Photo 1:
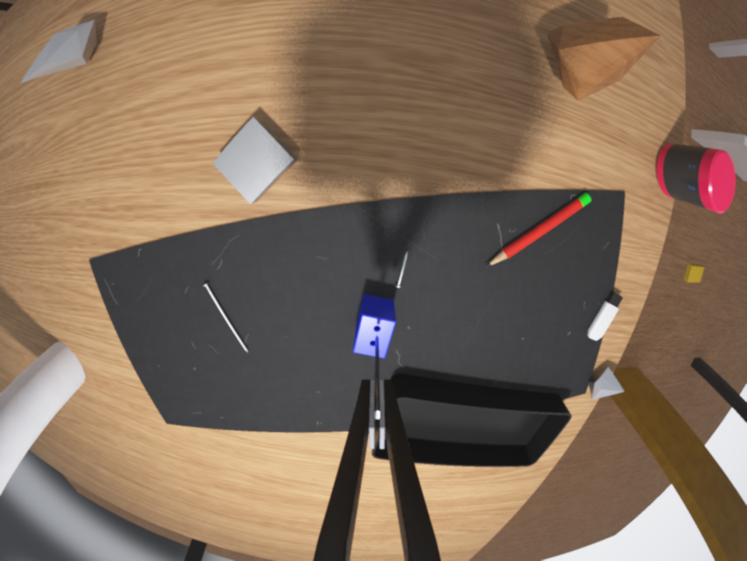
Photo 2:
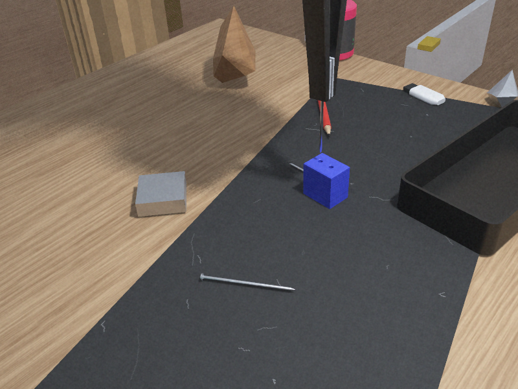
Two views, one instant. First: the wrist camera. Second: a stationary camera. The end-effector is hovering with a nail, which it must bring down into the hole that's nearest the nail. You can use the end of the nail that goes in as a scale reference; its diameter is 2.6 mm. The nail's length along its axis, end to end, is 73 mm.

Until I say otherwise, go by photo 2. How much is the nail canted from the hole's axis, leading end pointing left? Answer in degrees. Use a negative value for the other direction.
0
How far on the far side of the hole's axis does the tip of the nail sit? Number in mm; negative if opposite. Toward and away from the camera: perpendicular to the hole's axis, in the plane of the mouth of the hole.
0.0
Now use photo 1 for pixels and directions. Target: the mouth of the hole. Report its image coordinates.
[377, 328]
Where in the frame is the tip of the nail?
[377, 335]
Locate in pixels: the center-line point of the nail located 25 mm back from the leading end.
[377, 357]
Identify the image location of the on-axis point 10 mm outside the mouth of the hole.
[377, 336]
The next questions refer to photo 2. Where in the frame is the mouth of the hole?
[320, 160]
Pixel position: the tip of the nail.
[320, 152]
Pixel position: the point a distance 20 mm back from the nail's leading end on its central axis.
[321, 132]
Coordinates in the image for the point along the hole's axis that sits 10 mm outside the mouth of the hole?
[320, 151]
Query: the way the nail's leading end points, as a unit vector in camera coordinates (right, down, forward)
[0.04, 0.79, 0.61]
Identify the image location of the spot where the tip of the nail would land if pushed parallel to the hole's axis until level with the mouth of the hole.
[320, 160]
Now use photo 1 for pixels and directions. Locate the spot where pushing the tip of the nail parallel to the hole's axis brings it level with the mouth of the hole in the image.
[377, 328]
